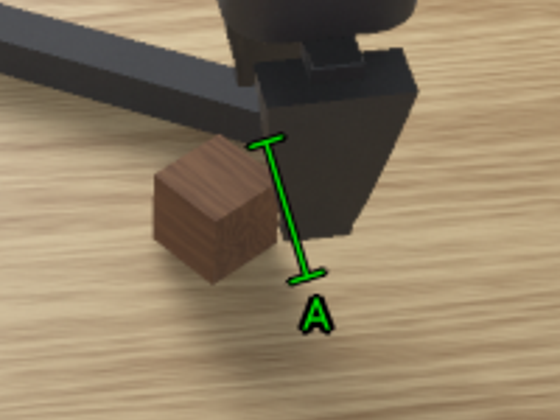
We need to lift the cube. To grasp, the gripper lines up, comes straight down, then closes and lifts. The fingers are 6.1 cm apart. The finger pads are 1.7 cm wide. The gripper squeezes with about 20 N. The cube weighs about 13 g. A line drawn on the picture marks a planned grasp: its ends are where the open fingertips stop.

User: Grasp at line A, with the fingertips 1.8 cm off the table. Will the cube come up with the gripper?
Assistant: No
